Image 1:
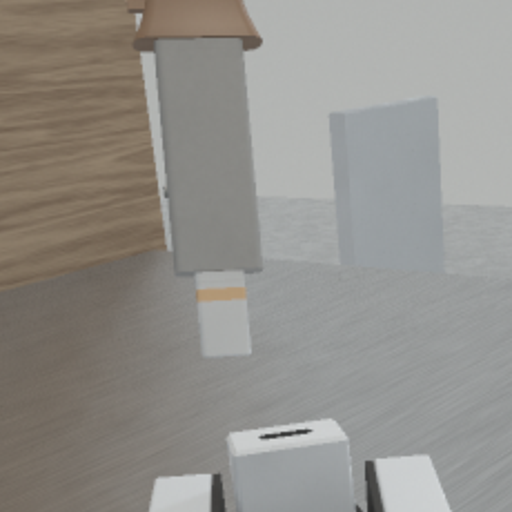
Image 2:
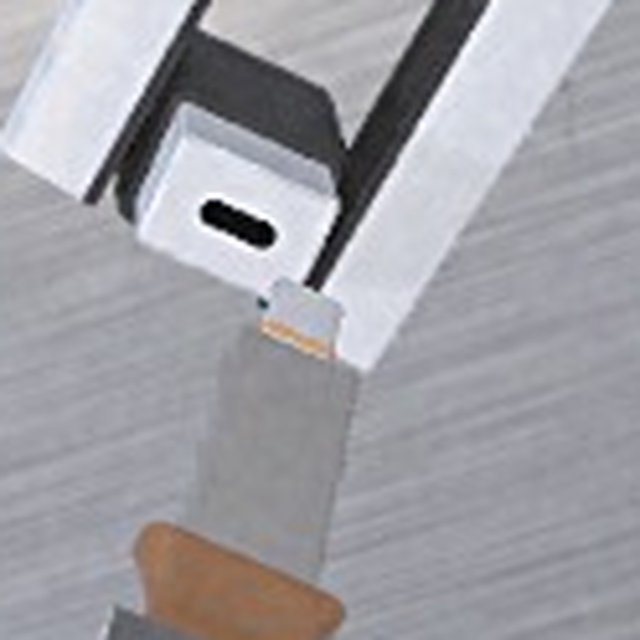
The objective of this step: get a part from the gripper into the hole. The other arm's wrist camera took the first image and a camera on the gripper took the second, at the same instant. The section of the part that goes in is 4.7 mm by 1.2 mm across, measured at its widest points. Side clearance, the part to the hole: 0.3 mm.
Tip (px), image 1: (226, 355)
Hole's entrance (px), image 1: (285, 434)
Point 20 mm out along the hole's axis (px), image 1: (260, 225)
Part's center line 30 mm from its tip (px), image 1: (197, 39)
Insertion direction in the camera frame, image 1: [0.09, 0.95, 0.31]
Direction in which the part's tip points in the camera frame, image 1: [0.09, 1.00, 0.01]
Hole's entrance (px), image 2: (238, 224)
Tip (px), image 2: (308, 296)
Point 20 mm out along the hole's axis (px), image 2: (250, 319)
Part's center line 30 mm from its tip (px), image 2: (237, 588)
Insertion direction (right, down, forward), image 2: [-0.04, -0.50, 0.86]
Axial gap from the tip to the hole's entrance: 8.3 mm
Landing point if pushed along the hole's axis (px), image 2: (300, 258)
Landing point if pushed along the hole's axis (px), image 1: (238, 440)

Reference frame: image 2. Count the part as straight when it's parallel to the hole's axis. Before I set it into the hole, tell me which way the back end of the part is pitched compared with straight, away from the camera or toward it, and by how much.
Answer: Away from the camera by 12°

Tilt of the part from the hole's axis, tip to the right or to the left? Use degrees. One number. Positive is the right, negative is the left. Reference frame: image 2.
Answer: 13

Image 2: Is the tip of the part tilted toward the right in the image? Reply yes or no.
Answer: yes

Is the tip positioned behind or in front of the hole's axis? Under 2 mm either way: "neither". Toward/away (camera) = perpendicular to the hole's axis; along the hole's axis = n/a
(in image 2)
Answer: Behind

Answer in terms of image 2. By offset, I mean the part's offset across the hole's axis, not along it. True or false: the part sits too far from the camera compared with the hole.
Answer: True

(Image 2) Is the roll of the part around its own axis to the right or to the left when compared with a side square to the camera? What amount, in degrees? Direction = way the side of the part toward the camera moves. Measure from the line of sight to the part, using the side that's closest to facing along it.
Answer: Right, 13°

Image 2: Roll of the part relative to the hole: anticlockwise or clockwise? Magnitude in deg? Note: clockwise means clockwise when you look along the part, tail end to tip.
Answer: Anticlockwise, 1°
